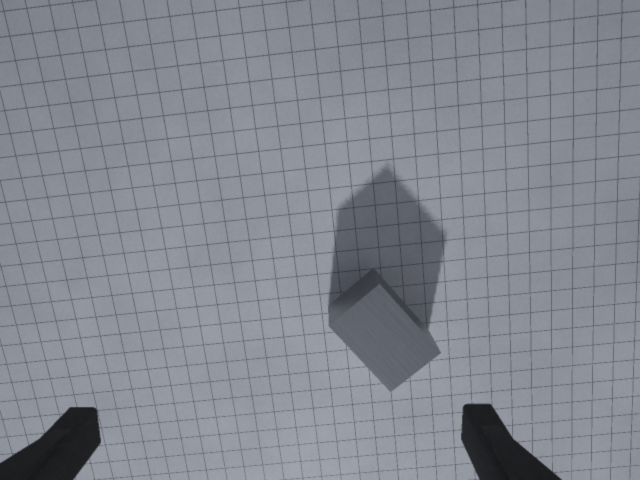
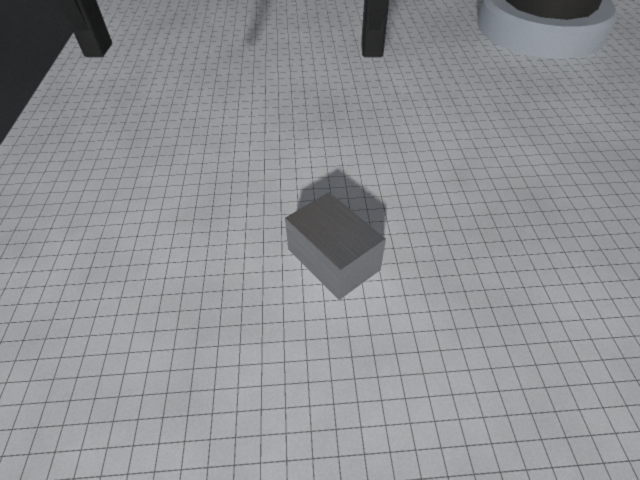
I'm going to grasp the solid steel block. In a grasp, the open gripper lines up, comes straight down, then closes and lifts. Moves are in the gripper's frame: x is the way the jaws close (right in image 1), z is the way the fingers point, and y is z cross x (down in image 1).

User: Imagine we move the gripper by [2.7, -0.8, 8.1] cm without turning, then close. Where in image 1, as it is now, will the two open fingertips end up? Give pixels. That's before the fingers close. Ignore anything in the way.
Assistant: [274, 273] and [472, 271]

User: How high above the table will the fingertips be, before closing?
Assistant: 0.4 cm

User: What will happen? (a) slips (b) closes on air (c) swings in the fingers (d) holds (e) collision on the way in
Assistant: a

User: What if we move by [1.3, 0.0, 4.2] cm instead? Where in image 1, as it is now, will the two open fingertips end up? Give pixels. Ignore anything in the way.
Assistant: [212, 339] and [465, 336]

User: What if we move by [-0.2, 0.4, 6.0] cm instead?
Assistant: [180, 327] and [401, 325]

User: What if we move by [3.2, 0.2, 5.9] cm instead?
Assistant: [281, 321] and [505, 318]

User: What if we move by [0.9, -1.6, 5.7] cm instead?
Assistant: [207, 271] and [438, 268]

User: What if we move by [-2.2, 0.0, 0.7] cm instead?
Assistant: [18, 406] and [351, 403]

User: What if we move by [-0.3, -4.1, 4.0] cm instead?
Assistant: [141, 202] and [412, 199]
